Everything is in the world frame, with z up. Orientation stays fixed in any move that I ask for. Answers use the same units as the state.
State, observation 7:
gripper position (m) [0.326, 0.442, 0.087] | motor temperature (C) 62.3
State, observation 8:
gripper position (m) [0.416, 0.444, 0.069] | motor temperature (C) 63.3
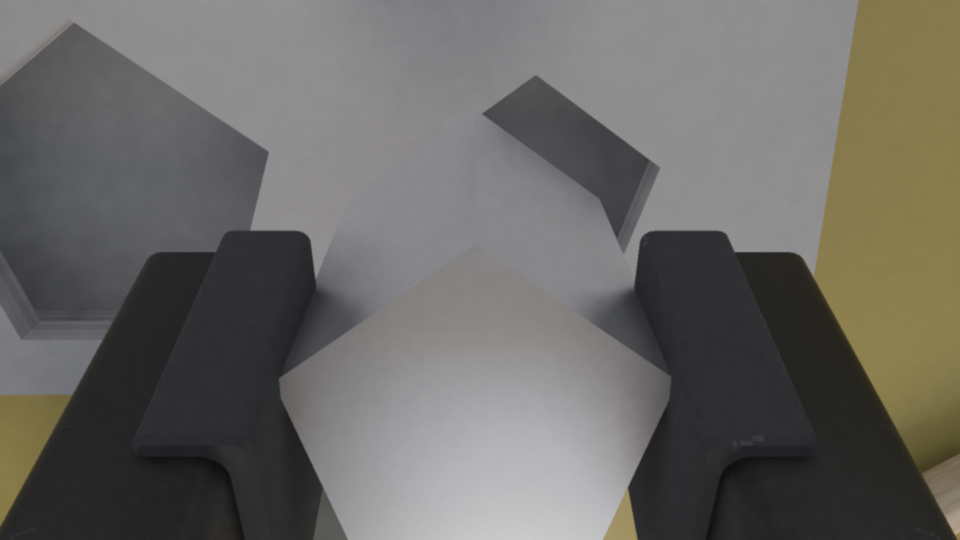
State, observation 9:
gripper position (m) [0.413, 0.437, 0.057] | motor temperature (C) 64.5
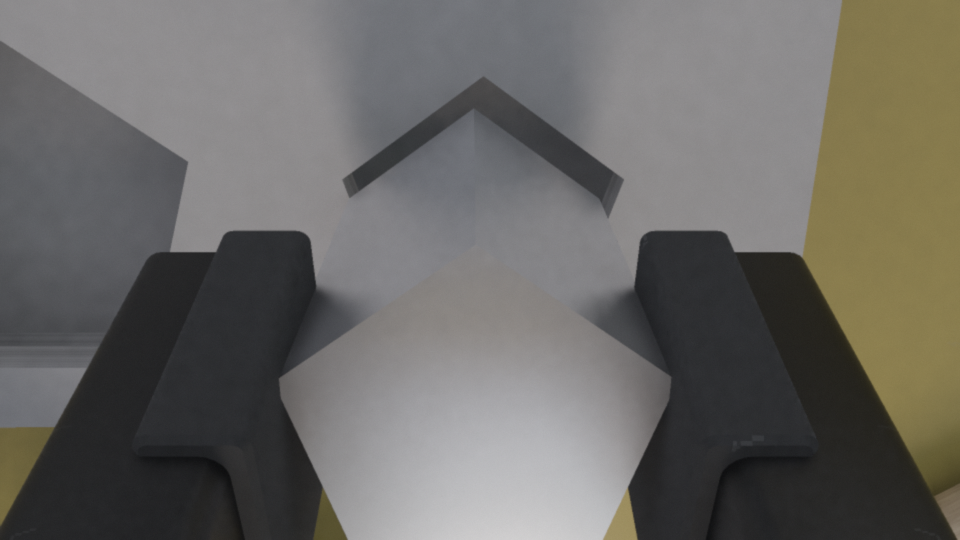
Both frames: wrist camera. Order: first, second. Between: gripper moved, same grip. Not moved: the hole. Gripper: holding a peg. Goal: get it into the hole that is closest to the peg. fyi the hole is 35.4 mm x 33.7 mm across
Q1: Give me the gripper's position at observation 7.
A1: [0.326, 0.442, 0.087]
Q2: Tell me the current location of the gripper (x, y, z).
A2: [0.413, 0.437, 0.057]
